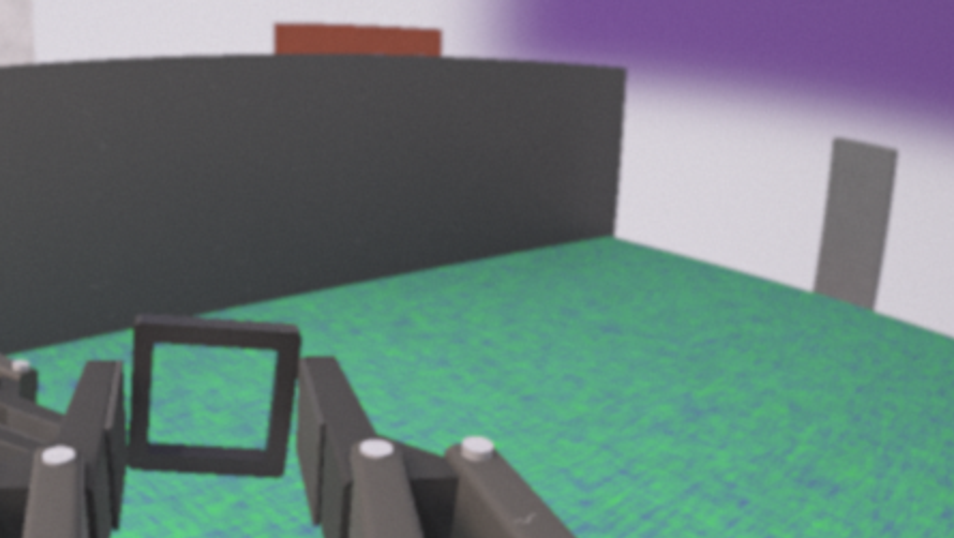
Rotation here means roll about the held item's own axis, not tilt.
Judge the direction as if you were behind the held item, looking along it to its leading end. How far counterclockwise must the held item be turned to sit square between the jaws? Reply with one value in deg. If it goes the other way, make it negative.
5.2
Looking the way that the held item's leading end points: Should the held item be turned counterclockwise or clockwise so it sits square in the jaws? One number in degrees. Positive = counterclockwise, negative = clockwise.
5.2
